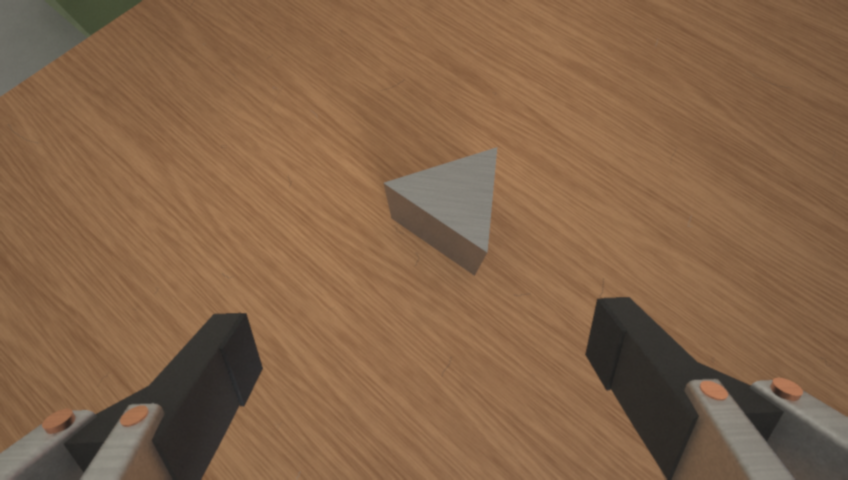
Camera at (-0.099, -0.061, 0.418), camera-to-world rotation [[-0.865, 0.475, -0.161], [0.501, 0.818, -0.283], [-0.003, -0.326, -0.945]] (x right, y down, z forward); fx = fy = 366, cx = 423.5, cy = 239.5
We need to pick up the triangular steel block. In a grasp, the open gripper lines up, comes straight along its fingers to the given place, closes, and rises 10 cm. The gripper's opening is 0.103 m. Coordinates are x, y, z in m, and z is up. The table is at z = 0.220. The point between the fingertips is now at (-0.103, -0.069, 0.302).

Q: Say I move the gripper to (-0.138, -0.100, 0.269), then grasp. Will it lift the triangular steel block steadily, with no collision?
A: No
